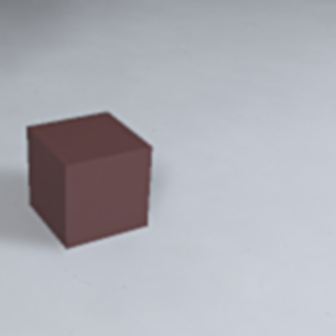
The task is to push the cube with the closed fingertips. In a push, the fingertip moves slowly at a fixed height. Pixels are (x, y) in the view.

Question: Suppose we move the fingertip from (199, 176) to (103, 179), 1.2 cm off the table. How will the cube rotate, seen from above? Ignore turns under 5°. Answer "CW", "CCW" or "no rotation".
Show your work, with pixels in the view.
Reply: In the view, it goes mostly left.
The center of mass is at (88, 177). Projected to the push's height, it's at (87, 195).
The push's line passes above the center of mass.
Pushing left, above the center of mass, turns it counterclockwise.
Answer: CCW
